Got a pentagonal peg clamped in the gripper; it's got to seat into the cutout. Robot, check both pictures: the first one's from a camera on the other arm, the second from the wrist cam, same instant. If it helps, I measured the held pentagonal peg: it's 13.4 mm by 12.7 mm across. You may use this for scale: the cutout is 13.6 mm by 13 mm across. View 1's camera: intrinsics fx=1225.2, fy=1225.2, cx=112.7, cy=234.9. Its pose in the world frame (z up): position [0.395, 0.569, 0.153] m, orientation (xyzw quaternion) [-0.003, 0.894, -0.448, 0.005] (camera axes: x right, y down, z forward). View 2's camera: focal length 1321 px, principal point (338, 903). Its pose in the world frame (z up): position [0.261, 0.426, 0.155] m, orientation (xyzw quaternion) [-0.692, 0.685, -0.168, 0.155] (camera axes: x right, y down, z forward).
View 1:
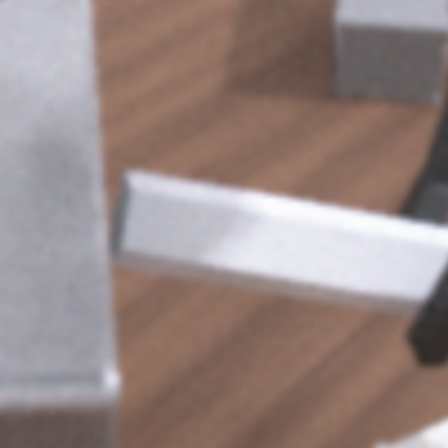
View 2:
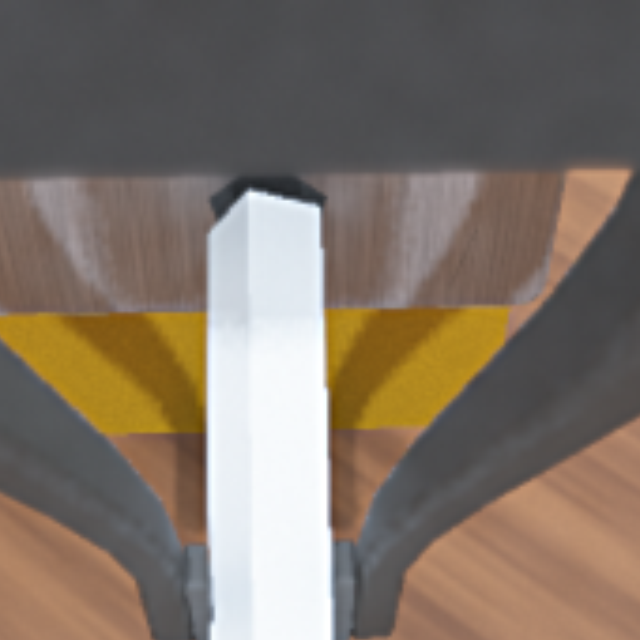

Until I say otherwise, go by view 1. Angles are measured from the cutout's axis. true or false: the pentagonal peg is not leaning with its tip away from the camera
true

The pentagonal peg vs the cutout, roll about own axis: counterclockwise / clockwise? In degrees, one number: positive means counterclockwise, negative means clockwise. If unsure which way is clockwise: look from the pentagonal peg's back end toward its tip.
+19

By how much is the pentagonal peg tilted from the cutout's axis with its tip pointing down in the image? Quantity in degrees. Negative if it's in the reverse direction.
-12

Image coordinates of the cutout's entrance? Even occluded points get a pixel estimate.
(97, 219)

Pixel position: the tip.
(119, 218)

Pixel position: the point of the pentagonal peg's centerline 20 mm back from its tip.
(258, 242)

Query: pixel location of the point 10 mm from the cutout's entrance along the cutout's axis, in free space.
(169, 216)

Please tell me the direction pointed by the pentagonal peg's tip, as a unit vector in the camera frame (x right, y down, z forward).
[-0.97, -0.17, -0.16]

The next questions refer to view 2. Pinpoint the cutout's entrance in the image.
(268, 215)

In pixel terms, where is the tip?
(269, 233)

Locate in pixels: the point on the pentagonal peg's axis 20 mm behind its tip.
(272, 390)

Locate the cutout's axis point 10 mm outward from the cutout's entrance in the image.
(270, 275)

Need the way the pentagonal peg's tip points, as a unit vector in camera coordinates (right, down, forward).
[-0.03, -0.98, 0.22]

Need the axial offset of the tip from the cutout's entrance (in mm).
3.1

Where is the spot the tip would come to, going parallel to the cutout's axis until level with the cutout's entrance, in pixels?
(269, 215)

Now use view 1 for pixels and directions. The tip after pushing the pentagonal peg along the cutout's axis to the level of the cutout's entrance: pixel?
(97, 218)
